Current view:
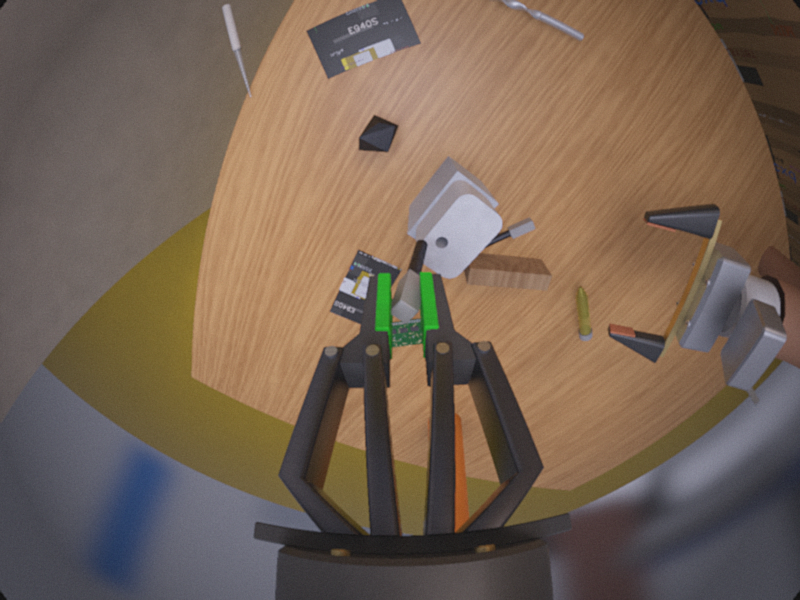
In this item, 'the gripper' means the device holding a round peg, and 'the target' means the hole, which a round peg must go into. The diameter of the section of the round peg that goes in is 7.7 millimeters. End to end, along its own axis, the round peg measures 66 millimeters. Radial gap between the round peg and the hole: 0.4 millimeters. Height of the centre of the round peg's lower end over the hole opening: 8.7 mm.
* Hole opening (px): [441, 242]
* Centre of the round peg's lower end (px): [421, 244]
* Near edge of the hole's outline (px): [441, 236]
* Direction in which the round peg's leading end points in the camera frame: [0.18, -0.60, 0.78]
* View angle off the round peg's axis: 27.8 degrees
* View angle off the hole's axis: 25.8 degrees
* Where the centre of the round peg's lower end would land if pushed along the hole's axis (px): [421, 239]

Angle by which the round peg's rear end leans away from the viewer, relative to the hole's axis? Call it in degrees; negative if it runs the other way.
0.3

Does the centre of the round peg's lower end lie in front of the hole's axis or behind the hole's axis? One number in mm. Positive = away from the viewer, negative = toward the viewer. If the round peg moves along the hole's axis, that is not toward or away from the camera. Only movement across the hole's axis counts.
-3.9

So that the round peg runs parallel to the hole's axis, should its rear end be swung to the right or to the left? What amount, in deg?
Right, 7.7 degrees

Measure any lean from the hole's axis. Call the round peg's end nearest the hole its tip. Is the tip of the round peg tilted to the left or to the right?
The tip is tilted to the right.
